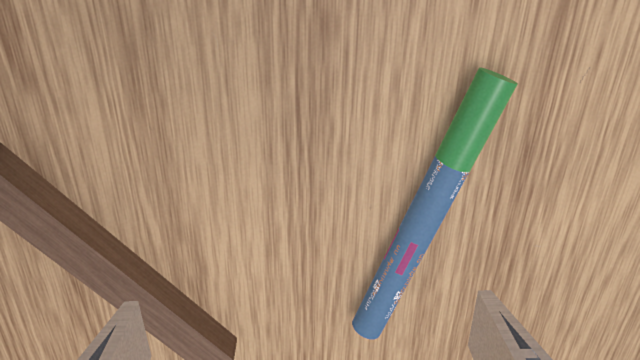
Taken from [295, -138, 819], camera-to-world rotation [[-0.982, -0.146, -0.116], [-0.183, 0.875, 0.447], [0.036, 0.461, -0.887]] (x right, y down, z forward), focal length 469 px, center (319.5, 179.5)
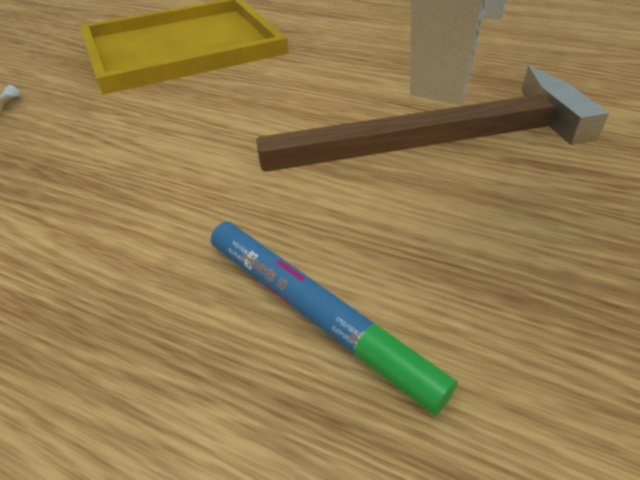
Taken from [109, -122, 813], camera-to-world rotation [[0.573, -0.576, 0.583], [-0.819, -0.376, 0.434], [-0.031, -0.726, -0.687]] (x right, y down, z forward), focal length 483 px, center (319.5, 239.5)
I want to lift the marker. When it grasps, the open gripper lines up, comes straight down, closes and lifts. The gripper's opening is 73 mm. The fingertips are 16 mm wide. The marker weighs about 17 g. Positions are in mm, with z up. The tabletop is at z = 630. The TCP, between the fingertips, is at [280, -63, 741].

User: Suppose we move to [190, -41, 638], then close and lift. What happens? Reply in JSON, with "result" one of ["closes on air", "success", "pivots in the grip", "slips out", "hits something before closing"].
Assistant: {"result": "hits something before closing"}

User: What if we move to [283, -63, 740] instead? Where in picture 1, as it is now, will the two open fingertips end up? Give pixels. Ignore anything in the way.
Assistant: [134, 327] and [462, 316]

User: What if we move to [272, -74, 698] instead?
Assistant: [217, 196] and [463, 190]
